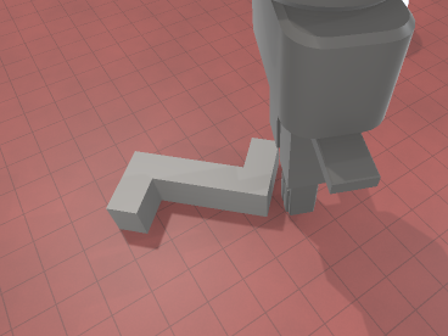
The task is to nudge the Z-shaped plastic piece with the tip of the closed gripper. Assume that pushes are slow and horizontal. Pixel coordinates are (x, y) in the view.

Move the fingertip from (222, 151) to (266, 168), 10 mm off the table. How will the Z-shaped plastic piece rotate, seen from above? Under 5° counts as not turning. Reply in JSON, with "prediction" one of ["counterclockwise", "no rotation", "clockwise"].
{"prediction": "clockwise"}

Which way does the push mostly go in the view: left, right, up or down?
right
